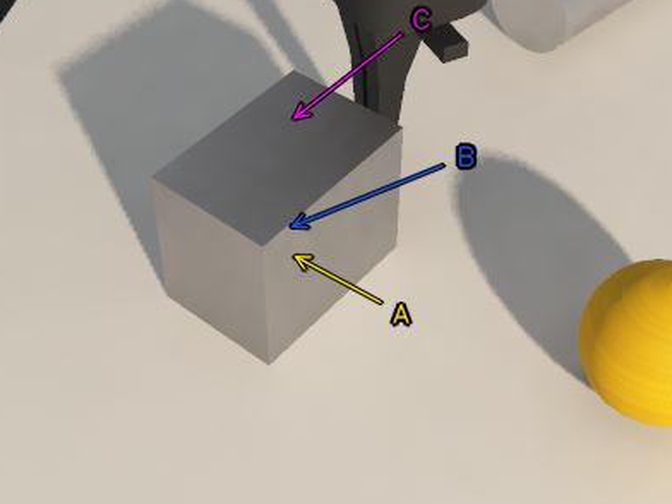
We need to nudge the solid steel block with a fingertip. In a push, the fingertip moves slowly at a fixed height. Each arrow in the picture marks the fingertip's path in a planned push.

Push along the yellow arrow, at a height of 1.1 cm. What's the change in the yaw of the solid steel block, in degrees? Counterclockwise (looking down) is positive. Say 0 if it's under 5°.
0
